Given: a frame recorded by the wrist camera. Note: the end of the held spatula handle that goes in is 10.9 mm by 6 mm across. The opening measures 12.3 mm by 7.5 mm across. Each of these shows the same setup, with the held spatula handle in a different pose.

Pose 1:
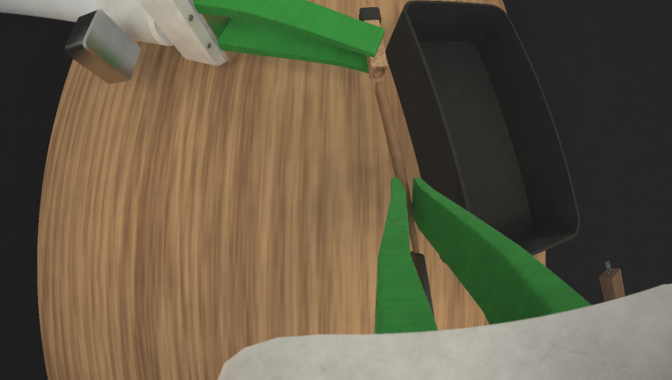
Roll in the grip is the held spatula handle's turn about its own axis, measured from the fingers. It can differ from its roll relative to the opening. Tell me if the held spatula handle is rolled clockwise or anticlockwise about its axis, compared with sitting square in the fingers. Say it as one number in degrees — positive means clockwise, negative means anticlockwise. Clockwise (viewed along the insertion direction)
-2
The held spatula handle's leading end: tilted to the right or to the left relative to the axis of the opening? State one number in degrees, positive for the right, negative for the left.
-5
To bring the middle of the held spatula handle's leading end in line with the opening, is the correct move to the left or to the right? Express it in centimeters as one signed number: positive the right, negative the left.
0.09
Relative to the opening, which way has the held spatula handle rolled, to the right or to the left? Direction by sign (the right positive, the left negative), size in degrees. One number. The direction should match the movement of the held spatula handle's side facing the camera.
-3
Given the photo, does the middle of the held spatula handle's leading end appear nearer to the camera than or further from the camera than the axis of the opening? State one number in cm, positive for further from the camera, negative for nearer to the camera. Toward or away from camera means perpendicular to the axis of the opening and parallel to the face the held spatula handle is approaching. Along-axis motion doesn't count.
-0.17
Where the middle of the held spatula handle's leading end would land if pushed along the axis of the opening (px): [376, 71]

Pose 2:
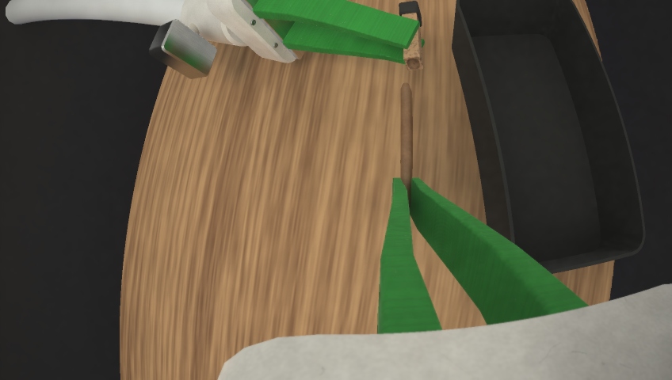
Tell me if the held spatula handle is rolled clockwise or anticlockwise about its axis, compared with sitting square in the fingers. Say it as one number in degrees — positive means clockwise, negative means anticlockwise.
-20
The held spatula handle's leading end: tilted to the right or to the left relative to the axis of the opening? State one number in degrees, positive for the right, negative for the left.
0
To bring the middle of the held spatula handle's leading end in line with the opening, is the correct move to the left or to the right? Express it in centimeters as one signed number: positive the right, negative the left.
0.49
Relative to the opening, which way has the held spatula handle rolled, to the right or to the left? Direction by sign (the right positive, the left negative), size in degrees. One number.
0
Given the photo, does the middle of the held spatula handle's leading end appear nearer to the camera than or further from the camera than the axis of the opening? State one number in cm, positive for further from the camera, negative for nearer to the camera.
0.17
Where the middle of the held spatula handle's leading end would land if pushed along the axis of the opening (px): [405, 65]
